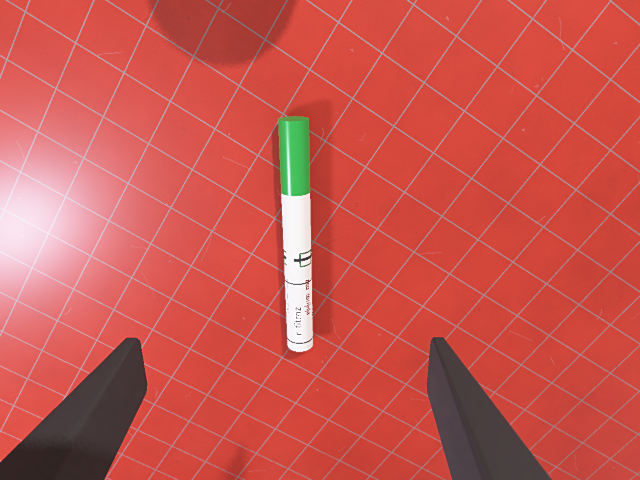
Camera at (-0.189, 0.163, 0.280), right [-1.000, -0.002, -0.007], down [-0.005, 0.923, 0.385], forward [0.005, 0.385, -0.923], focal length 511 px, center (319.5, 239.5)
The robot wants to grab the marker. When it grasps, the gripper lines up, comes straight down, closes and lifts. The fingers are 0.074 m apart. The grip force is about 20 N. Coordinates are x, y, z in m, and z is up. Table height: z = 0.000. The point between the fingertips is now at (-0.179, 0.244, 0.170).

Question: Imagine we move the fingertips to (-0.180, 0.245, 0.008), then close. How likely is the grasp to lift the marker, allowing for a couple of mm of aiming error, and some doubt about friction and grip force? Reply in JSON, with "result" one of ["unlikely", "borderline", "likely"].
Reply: {"result": "likely"}
